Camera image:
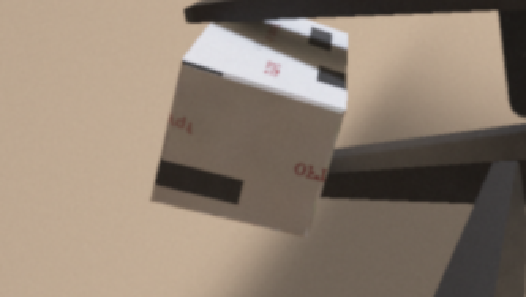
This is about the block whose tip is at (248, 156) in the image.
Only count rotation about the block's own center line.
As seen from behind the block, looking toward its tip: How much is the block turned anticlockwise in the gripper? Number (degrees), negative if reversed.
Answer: 24
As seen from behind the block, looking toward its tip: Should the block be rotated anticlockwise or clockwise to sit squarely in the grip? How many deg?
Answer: 24° clockwise
